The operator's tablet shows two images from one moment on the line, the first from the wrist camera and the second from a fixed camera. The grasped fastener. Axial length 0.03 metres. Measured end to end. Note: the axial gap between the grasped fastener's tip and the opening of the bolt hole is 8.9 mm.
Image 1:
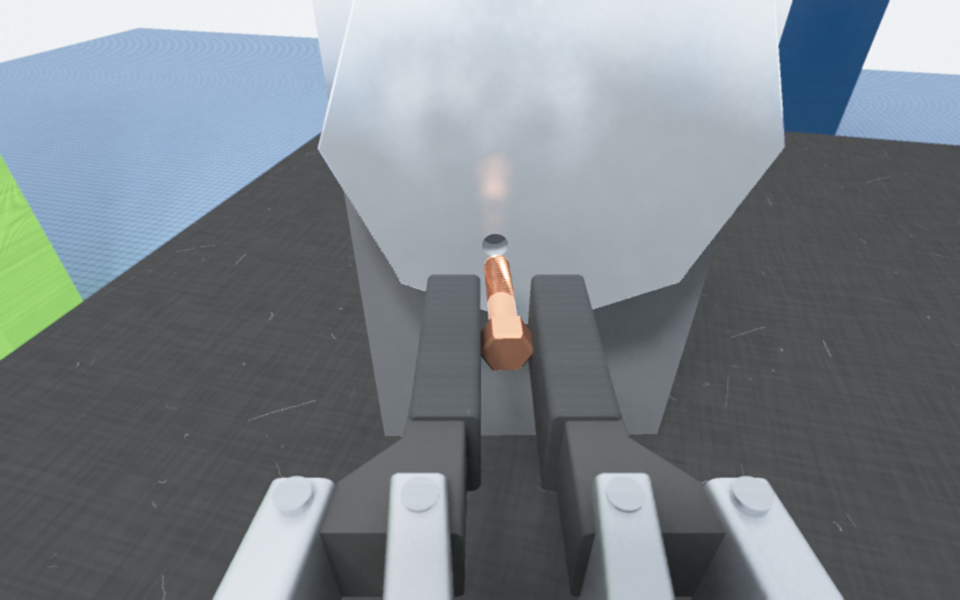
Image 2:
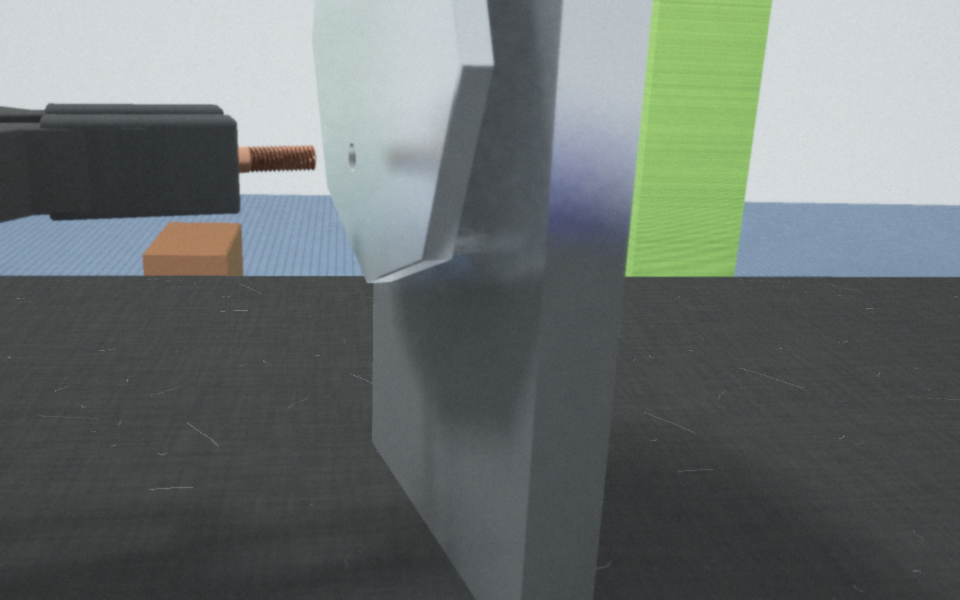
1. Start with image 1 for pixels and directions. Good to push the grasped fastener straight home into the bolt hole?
Yes. It's lined up and straight, so guide it straight in.

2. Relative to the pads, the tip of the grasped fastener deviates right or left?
Left

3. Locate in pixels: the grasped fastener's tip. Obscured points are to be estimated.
(496, 265)

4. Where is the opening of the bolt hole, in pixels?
(495, 245)

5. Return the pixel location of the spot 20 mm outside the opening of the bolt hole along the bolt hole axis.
(498, 293)

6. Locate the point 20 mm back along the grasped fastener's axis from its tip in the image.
(503, 319)

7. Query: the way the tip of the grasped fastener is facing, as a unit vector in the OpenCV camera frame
[-0.04, -0.61, 0.80]

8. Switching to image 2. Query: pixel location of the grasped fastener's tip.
(313, 157)

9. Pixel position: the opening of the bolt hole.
(352, 157)

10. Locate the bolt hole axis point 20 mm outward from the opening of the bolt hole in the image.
(263, 158)

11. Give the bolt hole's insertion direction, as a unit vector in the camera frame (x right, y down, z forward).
[0.92, -0.08, 0.39]

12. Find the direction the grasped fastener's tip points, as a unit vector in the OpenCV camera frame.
[0.90, -0.09, 0.42]

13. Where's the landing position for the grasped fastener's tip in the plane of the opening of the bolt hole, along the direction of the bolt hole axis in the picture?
(352, 157)

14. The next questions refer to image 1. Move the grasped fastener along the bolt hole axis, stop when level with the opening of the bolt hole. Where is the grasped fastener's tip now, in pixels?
(495, 245)
